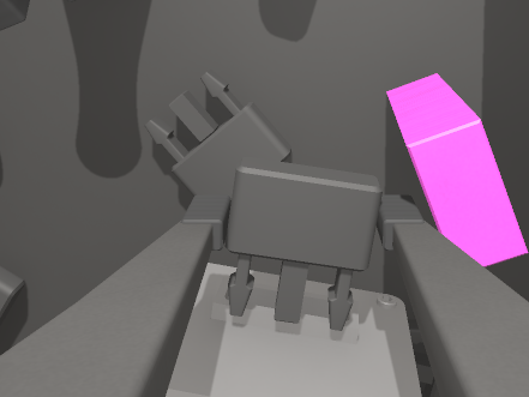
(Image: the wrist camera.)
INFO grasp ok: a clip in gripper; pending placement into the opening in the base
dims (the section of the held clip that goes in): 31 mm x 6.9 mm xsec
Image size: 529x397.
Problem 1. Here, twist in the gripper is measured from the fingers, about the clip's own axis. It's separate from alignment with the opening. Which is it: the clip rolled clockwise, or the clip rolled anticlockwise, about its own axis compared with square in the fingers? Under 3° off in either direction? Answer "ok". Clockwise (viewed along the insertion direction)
ok
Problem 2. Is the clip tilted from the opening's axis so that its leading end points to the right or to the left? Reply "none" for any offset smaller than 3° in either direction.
none
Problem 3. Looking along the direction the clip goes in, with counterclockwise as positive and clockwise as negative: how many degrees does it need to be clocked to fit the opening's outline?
-3.7°
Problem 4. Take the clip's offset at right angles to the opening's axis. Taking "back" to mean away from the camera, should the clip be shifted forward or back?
back
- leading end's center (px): (286, 315)
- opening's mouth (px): (288, 301)
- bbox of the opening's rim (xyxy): [223, 282, 349, 322]
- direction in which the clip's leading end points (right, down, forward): [-0.15, 0.97, 0.17]
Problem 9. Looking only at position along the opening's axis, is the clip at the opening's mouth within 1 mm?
yes
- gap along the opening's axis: 0.0001 m
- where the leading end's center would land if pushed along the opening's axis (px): (286, 315)
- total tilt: 0.0°
